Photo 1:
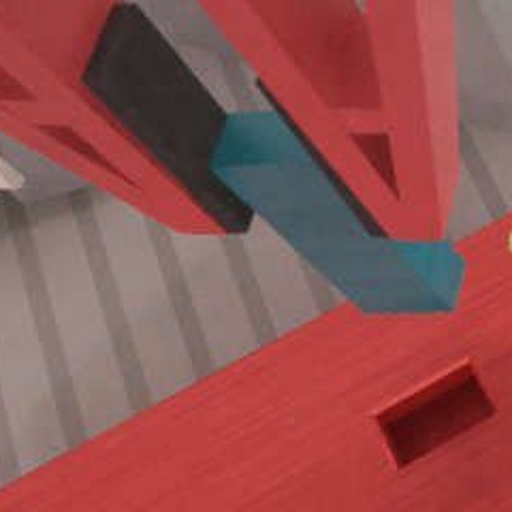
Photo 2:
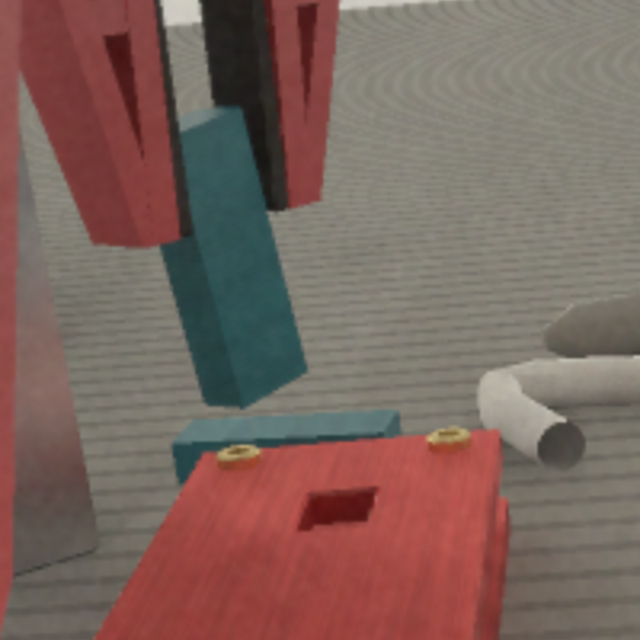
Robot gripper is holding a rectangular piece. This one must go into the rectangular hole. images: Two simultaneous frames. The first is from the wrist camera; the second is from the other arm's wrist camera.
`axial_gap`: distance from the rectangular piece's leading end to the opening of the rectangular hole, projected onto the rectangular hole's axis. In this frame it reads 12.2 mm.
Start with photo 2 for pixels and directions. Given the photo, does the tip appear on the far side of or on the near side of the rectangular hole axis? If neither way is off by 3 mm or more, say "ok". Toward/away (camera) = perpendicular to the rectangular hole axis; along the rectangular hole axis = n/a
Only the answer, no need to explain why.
Far side

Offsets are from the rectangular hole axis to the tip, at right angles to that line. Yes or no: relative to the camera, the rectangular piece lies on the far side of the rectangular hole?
Yes

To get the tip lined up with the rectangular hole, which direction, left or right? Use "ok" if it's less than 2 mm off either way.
Right

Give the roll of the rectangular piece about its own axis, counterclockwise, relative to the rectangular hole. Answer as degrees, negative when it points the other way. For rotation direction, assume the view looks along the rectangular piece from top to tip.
-35.2

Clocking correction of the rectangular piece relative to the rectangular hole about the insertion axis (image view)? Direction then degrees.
CCW 35.2 deg

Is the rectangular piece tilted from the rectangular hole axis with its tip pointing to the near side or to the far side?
Far side

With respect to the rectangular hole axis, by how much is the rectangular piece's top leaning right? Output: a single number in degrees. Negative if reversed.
-5.9
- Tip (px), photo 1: (416, 289)
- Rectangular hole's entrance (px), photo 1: (433, 412)
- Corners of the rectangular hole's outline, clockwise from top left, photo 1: (372, 414), (467, 360), (493, 411), (397, 467)
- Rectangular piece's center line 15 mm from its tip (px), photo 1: (346, 216)
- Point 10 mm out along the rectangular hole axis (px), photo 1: (401, 378)
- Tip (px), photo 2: (257, 388)
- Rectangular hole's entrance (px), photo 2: (335, 508)
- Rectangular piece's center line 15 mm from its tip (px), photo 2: (220, 252)
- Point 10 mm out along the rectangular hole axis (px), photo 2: (322, 417)
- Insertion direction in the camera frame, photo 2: [0.09, 0.92, 0.37]
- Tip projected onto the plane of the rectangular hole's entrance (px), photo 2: (273, 496)
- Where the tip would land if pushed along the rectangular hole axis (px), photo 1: (453, 335)
